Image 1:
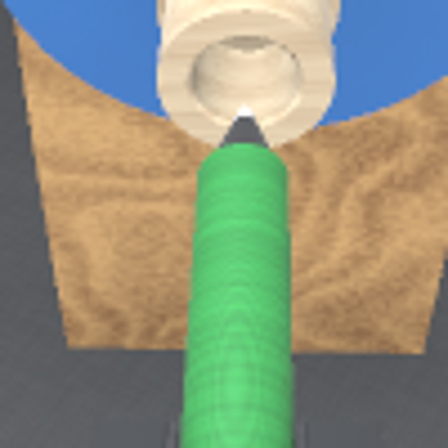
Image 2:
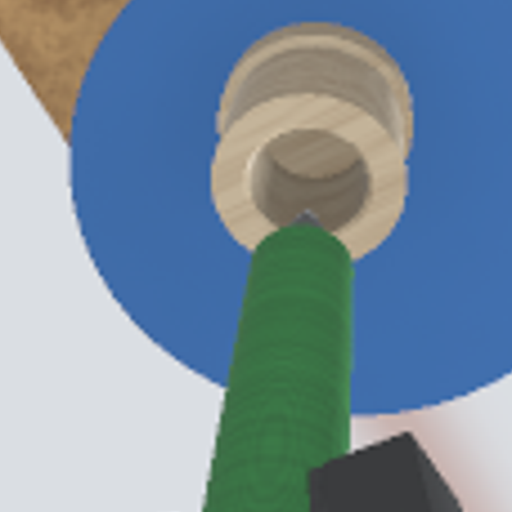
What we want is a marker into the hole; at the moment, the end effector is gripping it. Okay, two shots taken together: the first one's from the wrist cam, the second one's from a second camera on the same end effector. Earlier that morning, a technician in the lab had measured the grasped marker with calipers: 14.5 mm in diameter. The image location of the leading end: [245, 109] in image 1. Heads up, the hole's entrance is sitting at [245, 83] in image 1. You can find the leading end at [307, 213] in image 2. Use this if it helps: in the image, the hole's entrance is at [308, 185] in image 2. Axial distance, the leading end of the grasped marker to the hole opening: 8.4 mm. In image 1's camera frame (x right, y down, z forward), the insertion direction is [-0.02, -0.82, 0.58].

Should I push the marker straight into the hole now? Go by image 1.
Yes. It's lined up and straight, so slide it straight in.
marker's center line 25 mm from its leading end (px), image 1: [242, 211]
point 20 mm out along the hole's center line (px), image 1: [243, 157]
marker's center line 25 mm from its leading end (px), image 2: [298, 298]
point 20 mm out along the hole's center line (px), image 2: [301, 245]
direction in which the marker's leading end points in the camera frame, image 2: [0.07, -0.45, 0.89]
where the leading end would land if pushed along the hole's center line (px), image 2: [310, 189]
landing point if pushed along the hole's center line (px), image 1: [246, 79]
